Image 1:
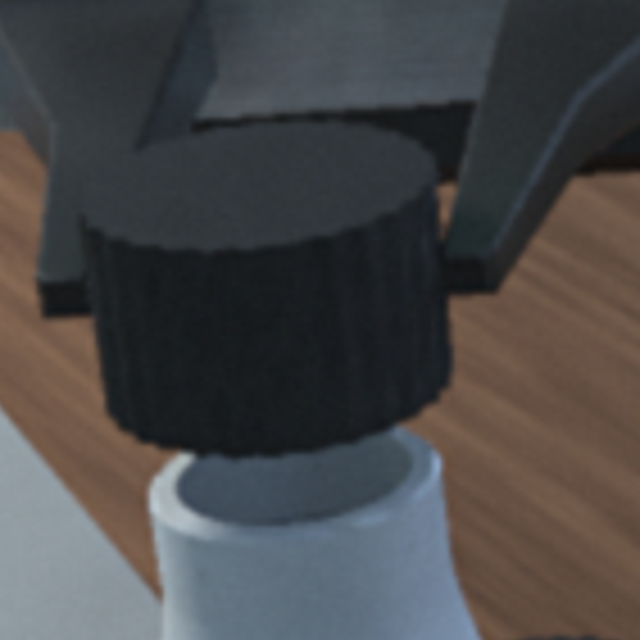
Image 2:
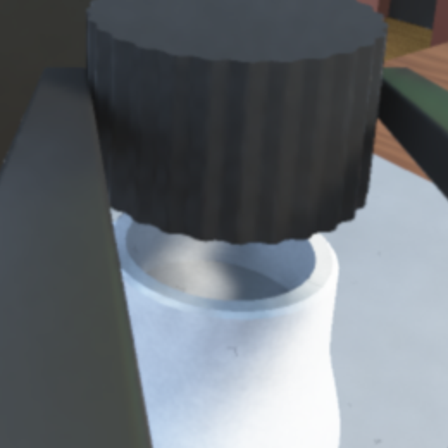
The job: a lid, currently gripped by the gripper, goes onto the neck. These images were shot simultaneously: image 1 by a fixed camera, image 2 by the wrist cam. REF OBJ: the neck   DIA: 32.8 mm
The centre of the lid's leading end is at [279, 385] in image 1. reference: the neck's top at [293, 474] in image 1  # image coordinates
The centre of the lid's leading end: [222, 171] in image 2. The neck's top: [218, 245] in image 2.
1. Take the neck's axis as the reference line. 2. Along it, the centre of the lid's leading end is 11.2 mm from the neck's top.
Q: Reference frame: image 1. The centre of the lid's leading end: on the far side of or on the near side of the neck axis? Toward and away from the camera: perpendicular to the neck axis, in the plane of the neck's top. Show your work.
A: Image 1: leading end at [279, 385], neck at [293, 474]
Image 2: leading end at [222, 171], neck at [218, 245]
Let g be the gap along the axis, d the offset away from image 1's camera, and s the offset to the right in image 1
s ≈ -0.2 mm
In image 1 it looks 9.8 mm out along the axis: 0.91 g + 0.41 d = 9.8
In image 2 it looks 10.2 mm out along the axis: 0.86 g - 0.47 d - 0.21 s = 10.2
Solving: g = 11.2 mm, d = -1.0 mm
So: near side
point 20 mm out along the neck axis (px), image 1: [271, 307]
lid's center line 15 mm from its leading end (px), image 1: [264, 257]
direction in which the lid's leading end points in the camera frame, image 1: [0.09, 0.86, 0.51]
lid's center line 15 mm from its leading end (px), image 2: [228, 71]
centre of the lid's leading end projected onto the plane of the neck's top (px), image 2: [217, 240]
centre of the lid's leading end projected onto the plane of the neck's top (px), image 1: [292, 478]
